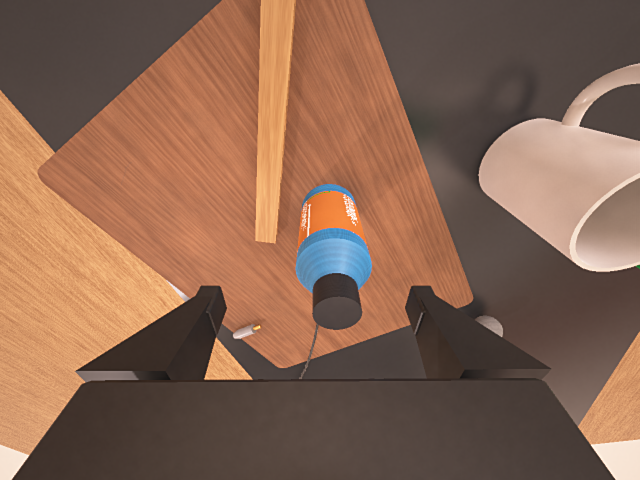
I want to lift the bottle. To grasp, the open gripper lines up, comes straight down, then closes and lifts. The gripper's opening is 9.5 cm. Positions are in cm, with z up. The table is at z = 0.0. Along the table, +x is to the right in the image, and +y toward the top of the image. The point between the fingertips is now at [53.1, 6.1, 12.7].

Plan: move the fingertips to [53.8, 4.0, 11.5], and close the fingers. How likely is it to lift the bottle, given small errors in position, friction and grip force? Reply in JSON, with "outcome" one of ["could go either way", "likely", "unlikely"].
{"outcome": "likely"}
